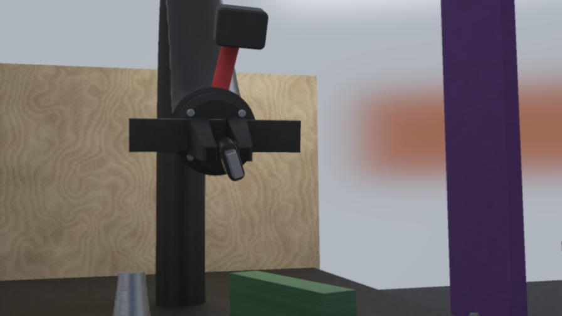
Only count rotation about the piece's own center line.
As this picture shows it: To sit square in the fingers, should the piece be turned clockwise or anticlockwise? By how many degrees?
clockwise, 19°
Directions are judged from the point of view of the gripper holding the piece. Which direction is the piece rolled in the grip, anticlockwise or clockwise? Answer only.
clockwise
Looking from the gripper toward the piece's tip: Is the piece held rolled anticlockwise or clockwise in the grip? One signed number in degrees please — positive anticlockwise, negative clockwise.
-19
